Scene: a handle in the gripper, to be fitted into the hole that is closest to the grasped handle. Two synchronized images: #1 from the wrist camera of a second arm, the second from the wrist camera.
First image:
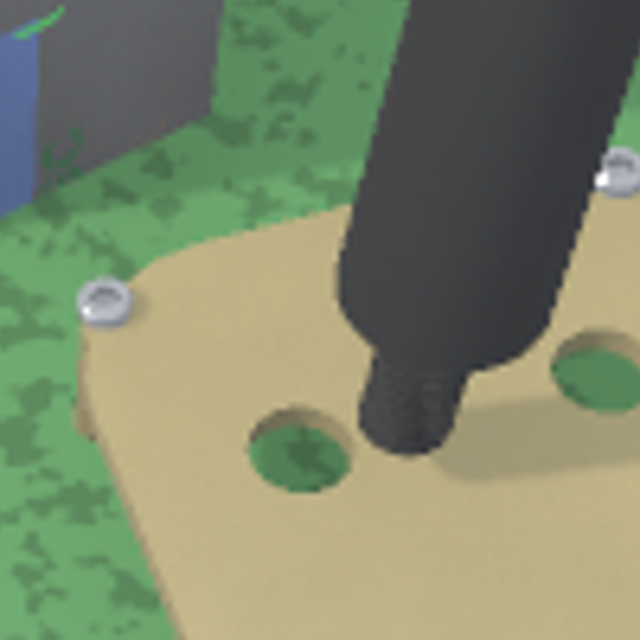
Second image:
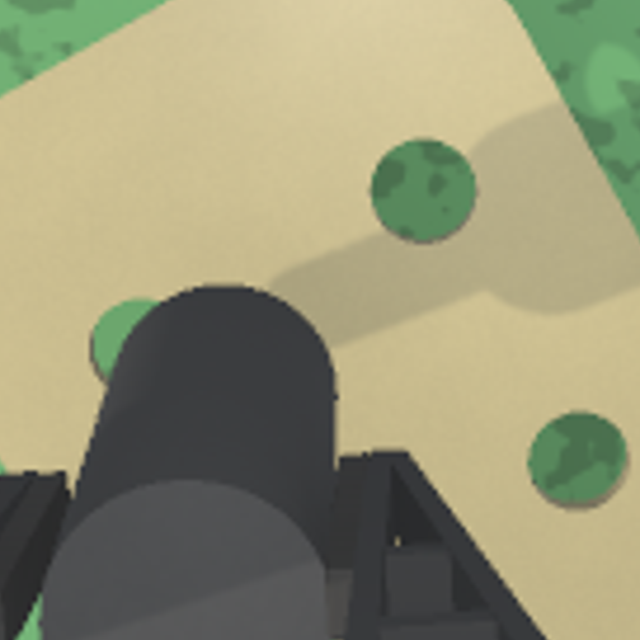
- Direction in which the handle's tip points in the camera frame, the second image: [-0.12, -0.21, 0.97]
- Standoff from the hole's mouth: 6 mm
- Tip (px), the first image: (404, 420)
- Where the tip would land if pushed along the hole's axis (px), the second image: (235, 338)
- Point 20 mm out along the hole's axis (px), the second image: (120, 397)
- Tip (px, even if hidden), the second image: (231, 350)
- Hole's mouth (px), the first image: (301, 449)
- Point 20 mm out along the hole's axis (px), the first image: (325, 326)
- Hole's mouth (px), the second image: (142, 350)
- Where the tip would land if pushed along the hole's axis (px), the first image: (395, 455)
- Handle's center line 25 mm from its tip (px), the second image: (222, 406)
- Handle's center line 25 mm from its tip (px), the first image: (454, 254)

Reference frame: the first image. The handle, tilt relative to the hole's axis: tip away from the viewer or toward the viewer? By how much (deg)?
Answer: 1° toward

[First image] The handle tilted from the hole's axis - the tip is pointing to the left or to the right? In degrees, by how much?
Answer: 2° left

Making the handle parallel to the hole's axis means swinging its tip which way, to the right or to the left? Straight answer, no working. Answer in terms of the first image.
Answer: Right

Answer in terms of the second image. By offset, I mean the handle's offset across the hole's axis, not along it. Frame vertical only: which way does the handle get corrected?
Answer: Toward the bottom

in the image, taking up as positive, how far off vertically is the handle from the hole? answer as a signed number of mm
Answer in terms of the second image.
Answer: +1 mm
